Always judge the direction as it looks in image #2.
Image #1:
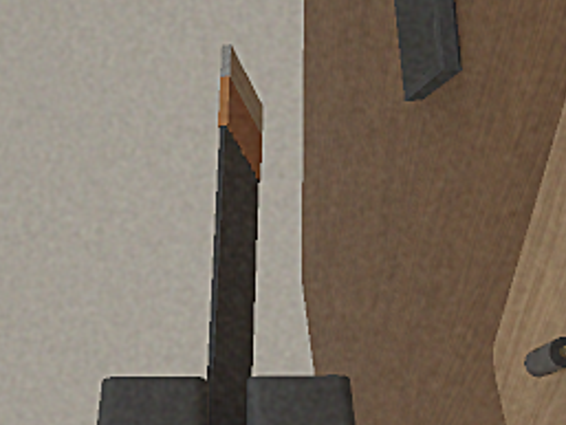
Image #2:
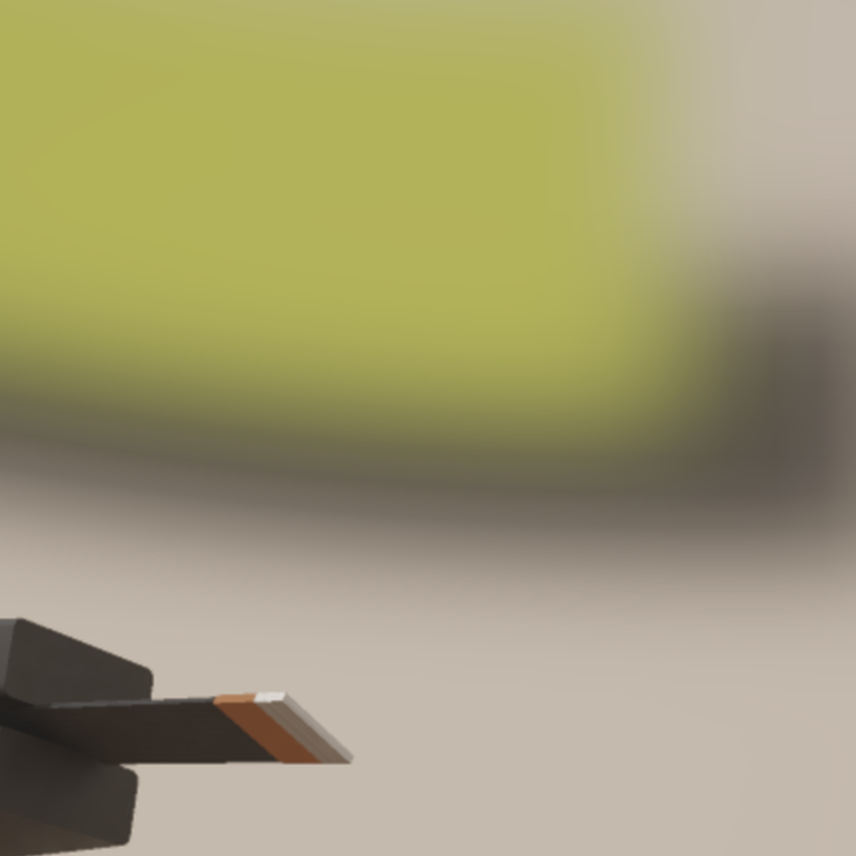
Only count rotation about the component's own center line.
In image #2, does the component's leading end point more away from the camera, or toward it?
toward
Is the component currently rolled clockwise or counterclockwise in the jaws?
clockwise
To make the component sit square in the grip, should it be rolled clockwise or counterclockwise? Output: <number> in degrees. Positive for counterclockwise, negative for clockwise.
17.4
